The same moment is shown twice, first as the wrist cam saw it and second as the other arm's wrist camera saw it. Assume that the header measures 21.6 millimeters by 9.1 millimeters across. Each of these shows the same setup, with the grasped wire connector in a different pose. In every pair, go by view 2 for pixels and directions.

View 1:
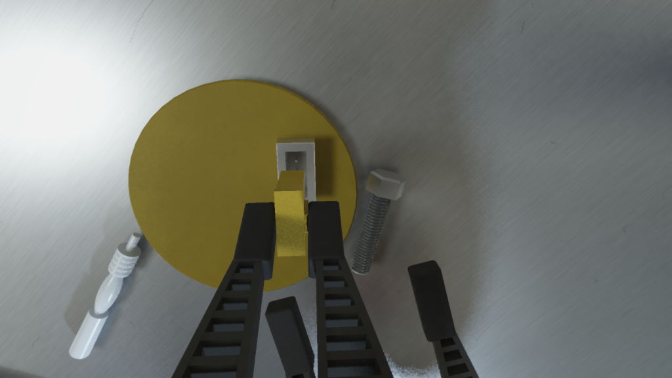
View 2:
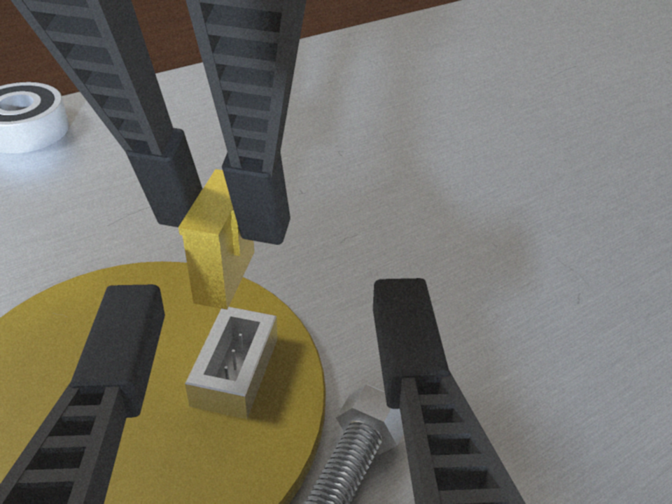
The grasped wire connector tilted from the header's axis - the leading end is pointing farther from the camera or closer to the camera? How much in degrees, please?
0 deg

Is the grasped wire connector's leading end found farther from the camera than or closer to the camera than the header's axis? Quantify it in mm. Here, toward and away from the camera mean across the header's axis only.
0.0 mm

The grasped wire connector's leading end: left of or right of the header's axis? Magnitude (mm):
0.0 mm

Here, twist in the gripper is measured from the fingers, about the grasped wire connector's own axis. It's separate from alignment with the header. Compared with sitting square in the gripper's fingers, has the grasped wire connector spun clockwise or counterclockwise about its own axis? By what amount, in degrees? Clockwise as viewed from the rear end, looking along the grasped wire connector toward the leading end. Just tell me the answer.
0 deg

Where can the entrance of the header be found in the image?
(233, 347)

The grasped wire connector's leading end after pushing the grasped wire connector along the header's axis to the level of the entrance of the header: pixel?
(233, 347)

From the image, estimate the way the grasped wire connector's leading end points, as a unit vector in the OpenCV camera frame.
[-0.04, 0.74, 0.67]

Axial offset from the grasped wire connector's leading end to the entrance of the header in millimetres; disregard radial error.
27.1 mm

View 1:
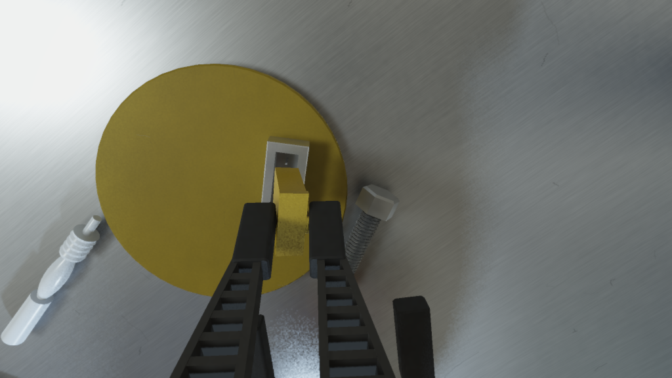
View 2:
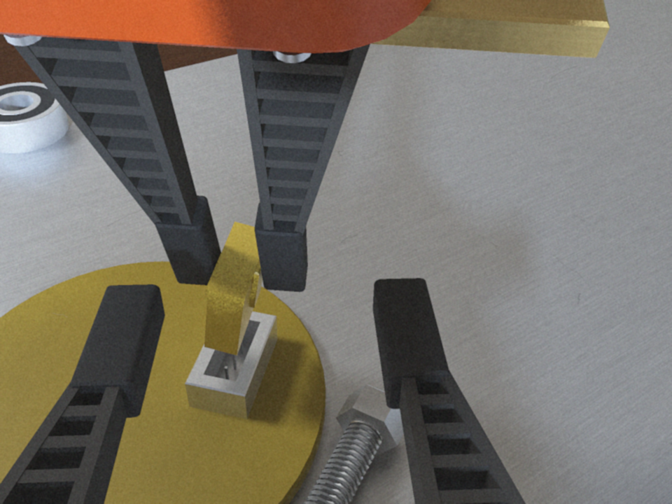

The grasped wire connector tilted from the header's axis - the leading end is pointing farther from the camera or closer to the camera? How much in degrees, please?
farther, 7 deg

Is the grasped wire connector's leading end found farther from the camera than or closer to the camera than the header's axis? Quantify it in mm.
closer, 1.7 mm

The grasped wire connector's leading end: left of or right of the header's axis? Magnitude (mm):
right, 0.7 mm

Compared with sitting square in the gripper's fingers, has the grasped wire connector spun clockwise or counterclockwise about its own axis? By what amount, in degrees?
clockwise, 7 deg

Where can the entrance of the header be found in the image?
(233, 347)

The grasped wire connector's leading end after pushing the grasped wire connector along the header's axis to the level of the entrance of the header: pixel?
(235, 351)

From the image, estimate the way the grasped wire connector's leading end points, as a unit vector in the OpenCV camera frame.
[-0.18, 0.66, 0.73]

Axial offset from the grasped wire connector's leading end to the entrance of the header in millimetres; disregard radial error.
13.2 mm

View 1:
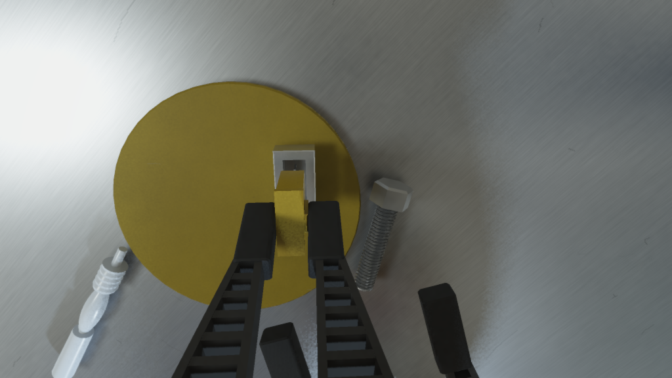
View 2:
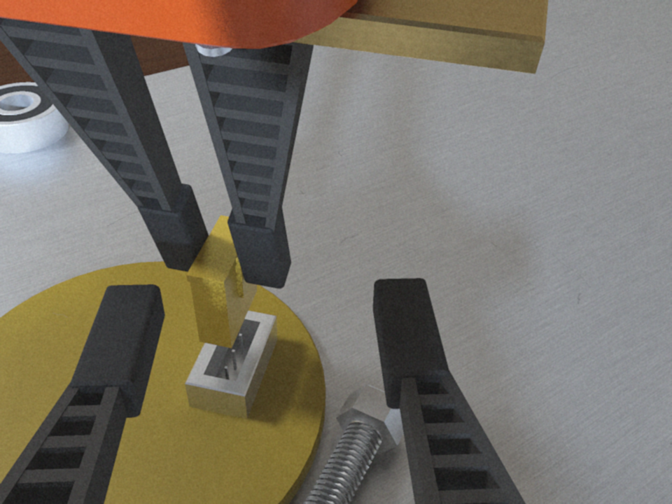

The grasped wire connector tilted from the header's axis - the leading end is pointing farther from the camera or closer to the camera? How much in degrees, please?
0 deg

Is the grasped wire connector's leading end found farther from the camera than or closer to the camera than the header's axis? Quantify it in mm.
closer, 0.1 mm

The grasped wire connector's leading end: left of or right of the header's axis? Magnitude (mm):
0.0 mm

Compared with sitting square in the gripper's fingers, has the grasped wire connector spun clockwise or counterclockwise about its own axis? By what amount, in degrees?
0 deg

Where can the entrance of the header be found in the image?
(233, 347)

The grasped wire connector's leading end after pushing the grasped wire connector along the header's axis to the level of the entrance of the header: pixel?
(233, 347)

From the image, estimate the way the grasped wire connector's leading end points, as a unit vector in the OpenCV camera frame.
[-0.04, 0.74, 0.67]

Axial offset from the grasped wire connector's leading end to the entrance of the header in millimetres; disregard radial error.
13.0 mm

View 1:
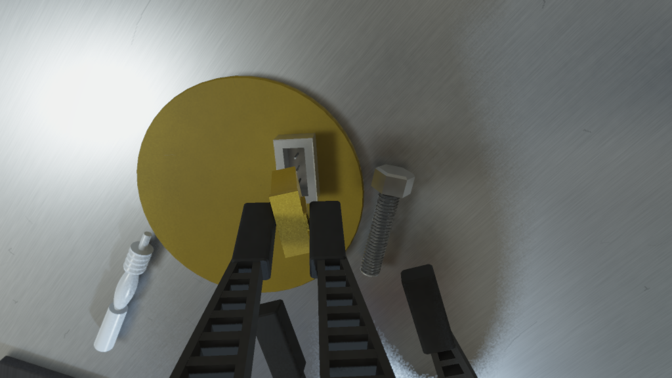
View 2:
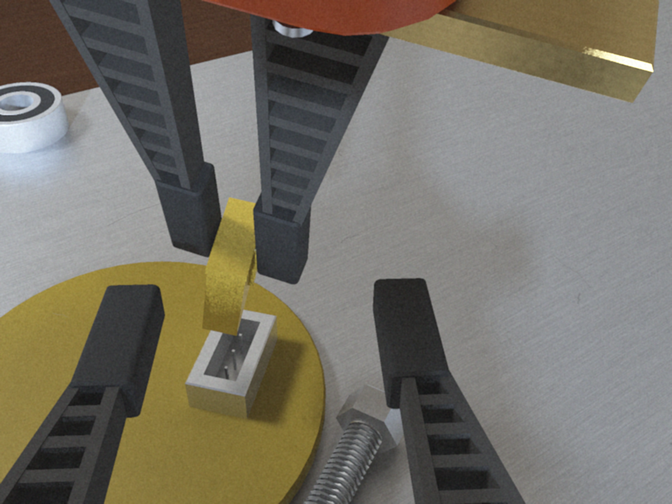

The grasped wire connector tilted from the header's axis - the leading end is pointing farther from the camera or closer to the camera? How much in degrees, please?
farther, 8 deg

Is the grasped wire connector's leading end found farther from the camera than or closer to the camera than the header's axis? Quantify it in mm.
closer, 2.0 mm

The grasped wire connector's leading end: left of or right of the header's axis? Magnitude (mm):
right, 0.3 mm

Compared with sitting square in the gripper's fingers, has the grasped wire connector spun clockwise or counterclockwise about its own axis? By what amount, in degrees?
counterclockwise, 10 deg

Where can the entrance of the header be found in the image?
(233, 347)

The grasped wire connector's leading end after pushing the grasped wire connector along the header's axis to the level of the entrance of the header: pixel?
(234, 352)

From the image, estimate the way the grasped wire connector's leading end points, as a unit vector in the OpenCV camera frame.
[-0.20, 0.65, 0.73]

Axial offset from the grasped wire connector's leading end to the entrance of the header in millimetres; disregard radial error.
21.3 mm

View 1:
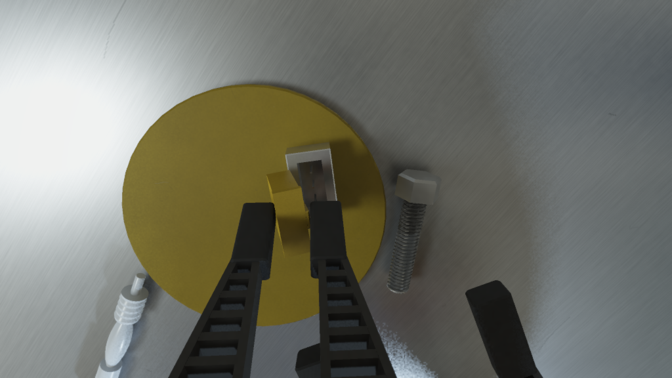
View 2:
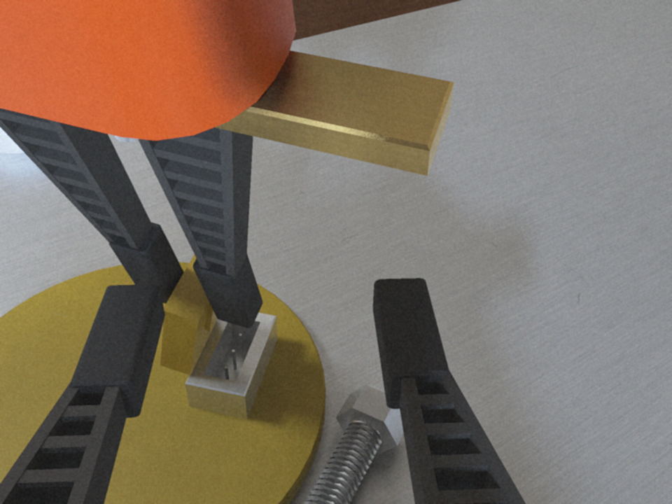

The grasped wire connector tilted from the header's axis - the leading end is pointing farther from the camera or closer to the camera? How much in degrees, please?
farther, 6 deg

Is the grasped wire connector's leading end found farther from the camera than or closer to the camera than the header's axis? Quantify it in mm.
farther, 3.8 mm

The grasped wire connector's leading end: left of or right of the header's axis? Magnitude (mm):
left, 11.3 mm

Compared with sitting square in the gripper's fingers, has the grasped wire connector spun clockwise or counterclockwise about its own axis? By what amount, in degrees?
counterclockwise, 7 deg

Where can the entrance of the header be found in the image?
(233, 347)

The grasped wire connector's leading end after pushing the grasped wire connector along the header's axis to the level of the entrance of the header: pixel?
(190, 343)

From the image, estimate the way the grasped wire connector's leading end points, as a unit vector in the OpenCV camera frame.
[-0.23, 0.69, 0.69]

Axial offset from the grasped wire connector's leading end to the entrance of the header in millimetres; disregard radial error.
1.0 mm

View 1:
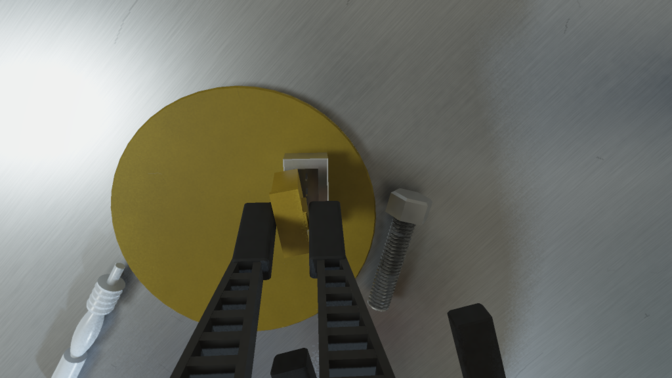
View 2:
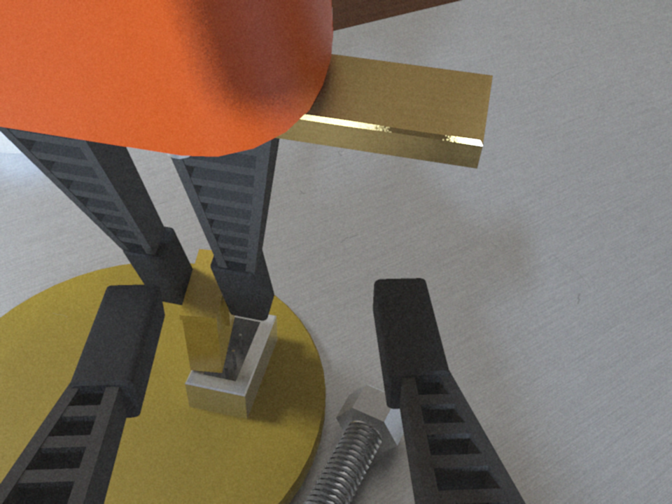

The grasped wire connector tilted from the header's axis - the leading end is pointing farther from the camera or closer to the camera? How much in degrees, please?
farther, 4 deg

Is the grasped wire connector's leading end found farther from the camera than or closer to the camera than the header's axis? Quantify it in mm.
farther, 2.7 mm

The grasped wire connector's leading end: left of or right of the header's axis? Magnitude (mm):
left, 4.9 mm

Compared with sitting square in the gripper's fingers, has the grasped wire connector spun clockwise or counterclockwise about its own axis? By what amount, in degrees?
counterclockwise, 9 deg

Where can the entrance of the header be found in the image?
(233, 347)

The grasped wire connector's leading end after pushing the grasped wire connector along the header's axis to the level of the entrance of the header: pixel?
(214, 342)

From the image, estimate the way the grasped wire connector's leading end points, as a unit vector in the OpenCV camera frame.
[-0.07, 0.70, 0.71]

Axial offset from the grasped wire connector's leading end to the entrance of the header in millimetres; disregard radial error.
0.8 mm
